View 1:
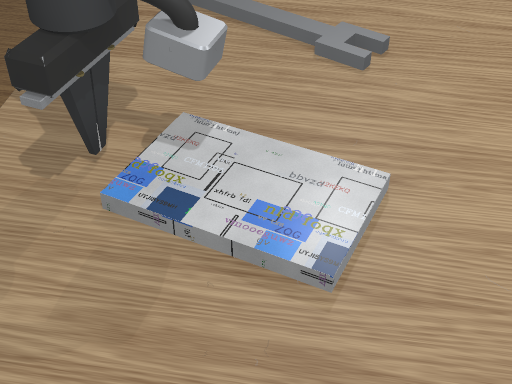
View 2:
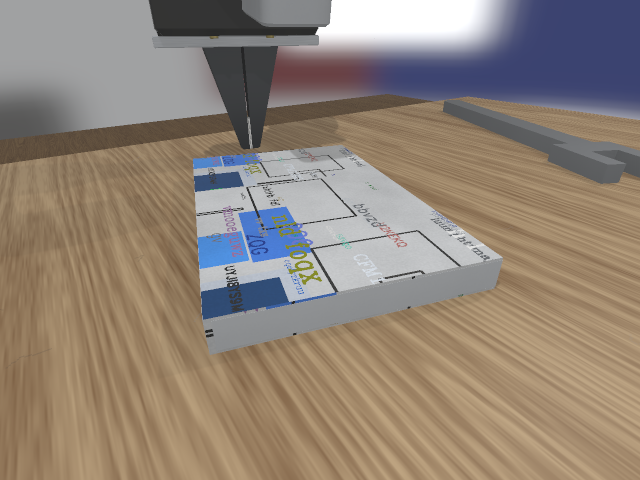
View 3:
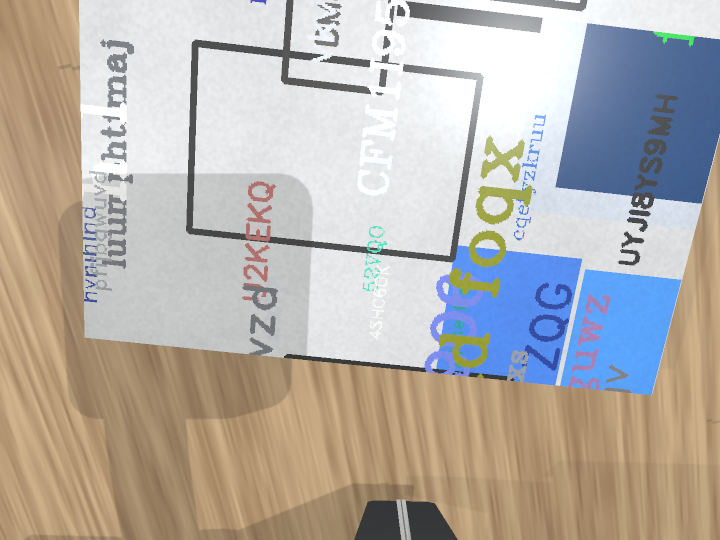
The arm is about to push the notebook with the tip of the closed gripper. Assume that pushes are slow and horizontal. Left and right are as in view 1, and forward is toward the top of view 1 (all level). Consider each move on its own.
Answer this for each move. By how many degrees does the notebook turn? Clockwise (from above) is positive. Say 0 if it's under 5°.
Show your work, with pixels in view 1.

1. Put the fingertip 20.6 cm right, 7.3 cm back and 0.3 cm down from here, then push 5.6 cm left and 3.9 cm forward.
Center of mass: (247, 190)
Path: (427, 229) to (326, 186)
Looking along the push, its line passes 3.4 cm right of the center of mass.
Pushing on the right turns it counterclockwise.
Answer: -10

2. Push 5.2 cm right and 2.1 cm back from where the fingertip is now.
Center of mass: (247, 190)
Path: (98, 149) to (173, 170)
Looking along the push, its line passes 0.1 cm right of the center of mass.
That leaves almost no lever to turn it.
Answer: 0

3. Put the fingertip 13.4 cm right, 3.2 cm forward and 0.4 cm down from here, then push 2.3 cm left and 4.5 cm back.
Center of mass: (247, 190)
Path: (296, 127) to (264, 167)
Looking along the push, its line passes 0.2 cm right of the center of mass.
That leaves almost no lever to turn it.
Answer: 0

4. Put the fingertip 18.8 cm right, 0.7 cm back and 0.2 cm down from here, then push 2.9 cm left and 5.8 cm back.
Center of mass: (247, 190)
Path: (381, 160) to (346, 219)
Looking along the push, its line passes 6.4 cm left of the center of mass.
Pushing on the left turns it clockwise.
Answer: 24

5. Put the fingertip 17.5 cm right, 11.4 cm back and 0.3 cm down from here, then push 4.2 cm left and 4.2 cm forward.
Center of mass: (247, 190)
Path: (383, 282) to (301, 228)
The line of the push goes through the center of mass.
That leaves almost no lever to turn it.
Answer: 0

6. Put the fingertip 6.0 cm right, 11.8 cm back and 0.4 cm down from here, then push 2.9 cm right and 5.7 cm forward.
Center of mass: (247, 190)
Path: (172, 288) to (228, 216)
Looking along the push, its line passes 0.1 cm left of the center of mass.
That leaves almost no lever to turn it.
Answer: 0
